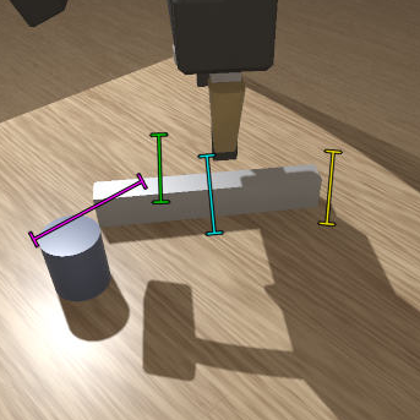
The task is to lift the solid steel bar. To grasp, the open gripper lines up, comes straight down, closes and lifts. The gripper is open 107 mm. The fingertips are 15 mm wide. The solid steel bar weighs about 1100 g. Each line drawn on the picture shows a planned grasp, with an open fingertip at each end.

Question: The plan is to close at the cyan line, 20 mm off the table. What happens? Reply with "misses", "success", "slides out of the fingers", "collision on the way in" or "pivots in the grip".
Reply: success
